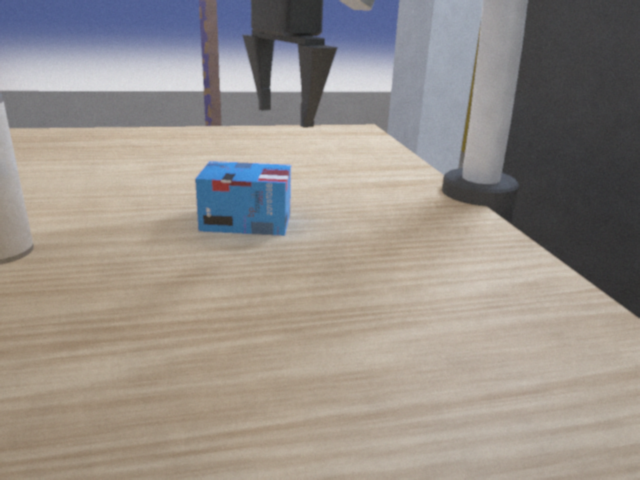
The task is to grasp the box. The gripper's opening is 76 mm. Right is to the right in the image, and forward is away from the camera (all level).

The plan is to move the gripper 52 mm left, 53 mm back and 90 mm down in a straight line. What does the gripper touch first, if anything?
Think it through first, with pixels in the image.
Path of the gripper's tip: [284, 117] to [225, 221]
Height above the table: 106 mm to 16 mm
After 67 mm, a finger hits the box at [236, 164].
Answer: The box
